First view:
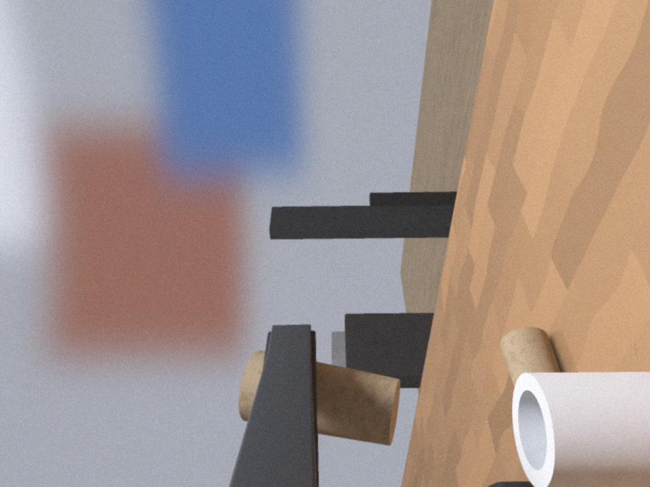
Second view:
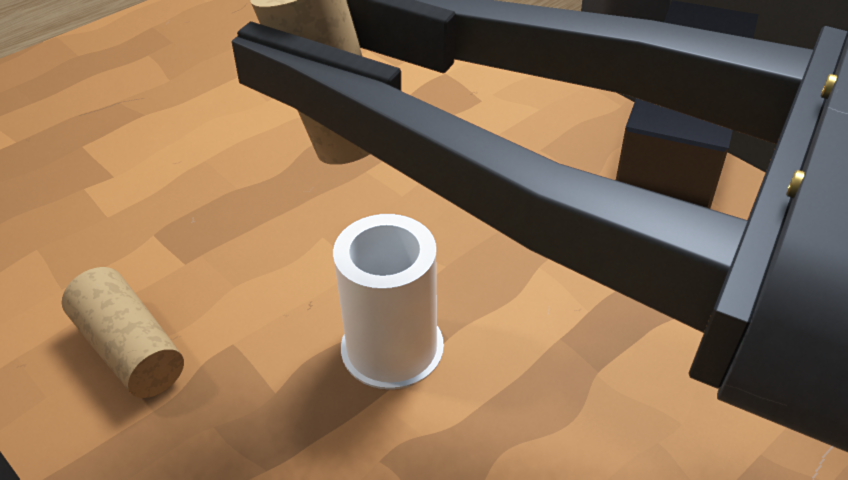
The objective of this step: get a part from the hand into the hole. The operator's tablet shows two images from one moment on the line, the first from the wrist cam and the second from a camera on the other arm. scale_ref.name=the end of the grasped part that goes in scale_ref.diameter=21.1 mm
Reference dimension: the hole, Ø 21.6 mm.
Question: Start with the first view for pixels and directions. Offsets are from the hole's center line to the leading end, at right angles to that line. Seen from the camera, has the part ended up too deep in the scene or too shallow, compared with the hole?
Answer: Too deep
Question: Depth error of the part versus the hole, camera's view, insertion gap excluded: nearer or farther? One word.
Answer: farther
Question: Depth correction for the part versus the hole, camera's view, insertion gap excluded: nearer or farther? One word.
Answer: nearer
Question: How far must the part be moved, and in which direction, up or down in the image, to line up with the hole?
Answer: 5 mm down
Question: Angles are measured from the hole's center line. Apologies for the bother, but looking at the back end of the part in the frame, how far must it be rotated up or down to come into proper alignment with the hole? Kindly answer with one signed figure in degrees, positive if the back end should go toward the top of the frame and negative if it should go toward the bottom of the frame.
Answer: -11°
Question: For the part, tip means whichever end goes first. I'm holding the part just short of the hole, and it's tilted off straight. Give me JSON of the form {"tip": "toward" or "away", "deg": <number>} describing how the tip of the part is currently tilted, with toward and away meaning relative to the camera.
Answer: {"tip": "toward", "deg": 12}
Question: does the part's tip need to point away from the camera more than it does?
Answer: yes
